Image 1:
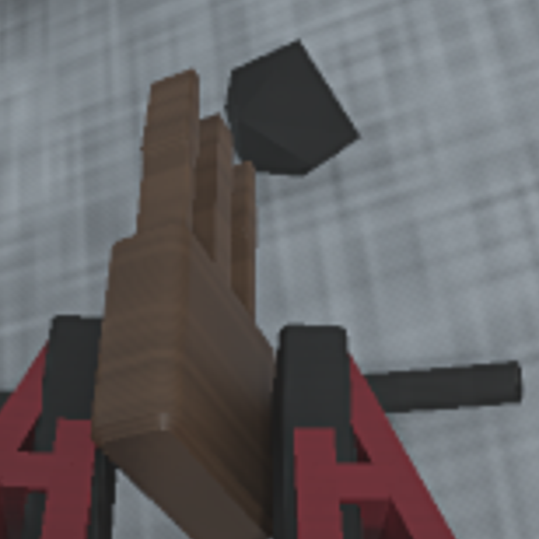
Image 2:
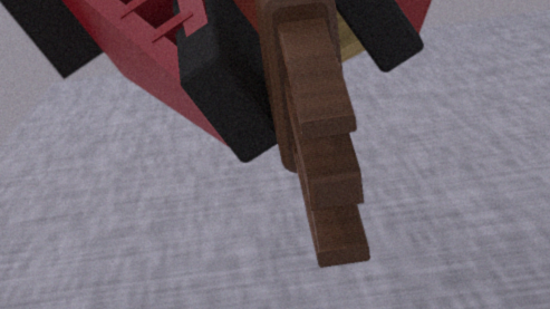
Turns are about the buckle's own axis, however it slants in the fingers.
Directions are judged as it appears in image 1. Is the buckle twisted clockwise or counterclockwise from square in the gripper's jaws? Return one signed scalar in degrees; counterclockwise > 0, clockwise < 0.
+27
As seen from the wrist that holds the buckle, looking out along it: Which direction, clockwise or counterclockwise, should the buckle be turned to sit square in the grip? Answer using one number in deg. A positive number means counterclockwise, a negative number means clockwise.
-27
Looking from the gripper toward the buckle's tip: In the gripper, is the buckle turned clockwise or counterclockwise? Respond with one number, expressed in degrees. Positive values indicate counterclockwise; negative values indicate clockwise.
+27
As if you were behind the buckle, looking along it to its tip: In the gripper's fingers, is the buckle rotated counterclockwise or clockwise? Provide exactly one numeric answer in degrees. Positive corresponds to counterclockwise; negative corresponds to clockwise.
+27
